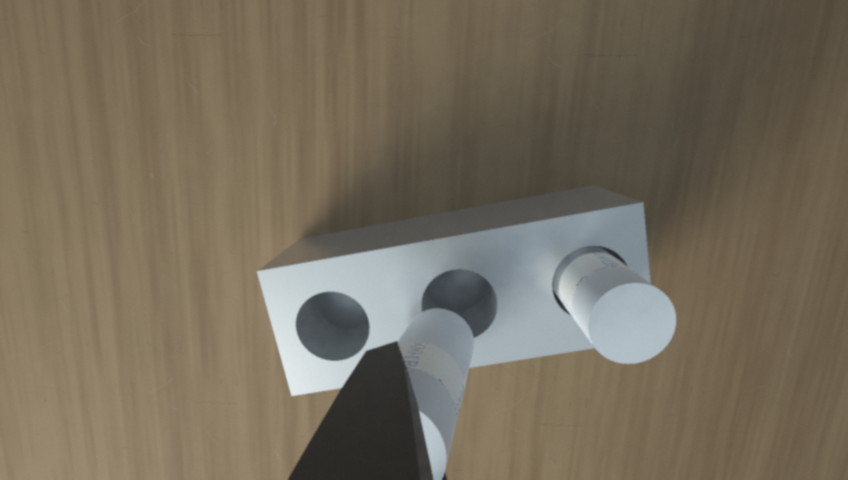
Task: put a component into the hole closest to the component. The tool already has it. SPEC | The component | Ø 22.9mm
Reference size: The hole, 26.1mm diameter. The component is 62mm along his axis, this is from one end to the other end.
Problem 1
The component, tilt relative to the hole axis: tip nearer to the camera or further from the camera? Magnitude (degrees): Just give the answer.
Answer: Further, 4°
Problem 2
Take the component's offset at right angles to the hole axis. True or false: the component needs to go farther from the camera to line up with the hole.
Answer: False
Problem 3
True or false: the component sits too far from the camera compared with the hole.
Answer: True
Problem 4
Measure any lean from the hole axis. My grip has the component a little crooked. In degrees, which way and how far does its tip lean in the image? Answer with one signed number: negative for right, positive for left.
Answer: -9°
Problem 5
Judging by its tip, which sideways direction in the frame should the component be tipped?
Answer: Left
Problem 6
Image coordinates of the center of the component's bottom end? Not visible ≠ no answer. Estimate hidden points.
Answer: (439, 340)
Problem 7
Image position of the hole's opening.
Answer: (459, 305)
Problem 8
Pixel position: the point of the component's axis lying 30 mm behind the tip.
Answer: (421, 381)
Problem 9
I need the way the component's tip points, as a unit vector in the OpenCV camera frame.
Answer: [0.19, -0.16, 0.97]
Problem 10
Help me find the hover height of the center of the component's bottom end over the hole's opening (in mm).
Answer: 8 mm
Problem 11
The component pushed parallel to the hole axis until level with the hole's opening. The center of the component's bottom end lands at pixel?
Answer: (439, 331)
